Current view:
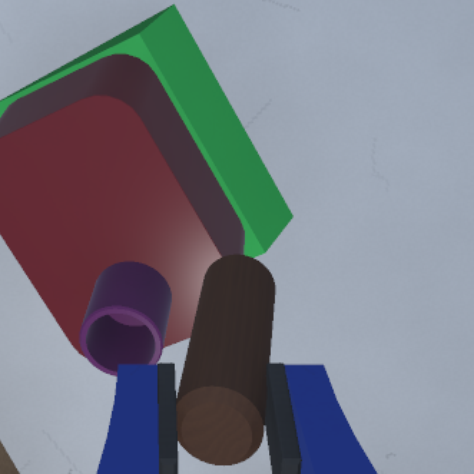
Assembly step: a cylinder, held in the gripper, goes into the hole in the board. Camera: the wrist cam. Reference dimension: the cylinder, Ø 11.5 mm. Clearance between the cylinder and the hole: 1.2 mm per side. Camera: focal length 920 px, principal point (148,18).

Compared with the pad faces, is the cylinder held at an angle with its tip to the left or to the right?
Right
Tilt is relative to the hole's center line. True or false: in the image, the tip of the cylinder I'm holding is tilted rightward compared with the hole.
True
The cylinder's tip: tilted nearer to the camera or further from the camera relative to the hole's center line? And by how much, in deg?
Further, 3°
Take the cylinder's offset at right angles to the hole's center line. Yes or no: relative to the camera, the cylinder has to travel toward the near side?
No
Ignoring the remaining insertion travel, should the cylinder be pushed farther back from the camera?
Yes.
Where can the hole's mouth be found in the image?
(120,343)
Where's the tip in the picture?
(239,282)
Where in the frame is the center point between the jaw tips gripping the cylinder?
(219,387)
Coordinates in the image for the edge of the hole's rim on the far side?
(116,371)
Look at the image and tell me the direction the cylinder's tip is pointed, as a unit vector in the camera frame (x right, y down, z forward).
[0.18, -0.25, 0.95]
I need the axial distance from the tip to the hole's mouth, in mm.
21 mm
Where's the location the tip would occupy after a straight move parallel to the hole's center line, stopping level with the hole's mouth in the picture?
(244,214)
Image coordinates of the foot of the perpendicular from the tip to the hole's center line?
(100,422)
